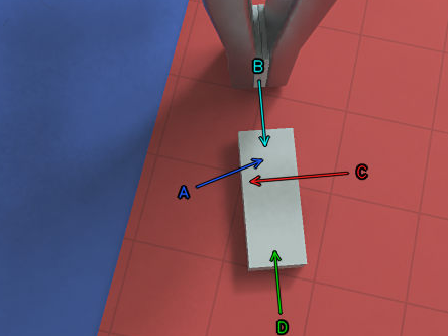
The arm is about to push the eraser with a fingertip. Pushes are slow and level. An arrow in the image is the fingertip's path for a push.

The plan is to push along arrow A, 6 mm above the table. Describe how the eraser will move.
It slides, and turns clockwise by about 30° (seen from above).
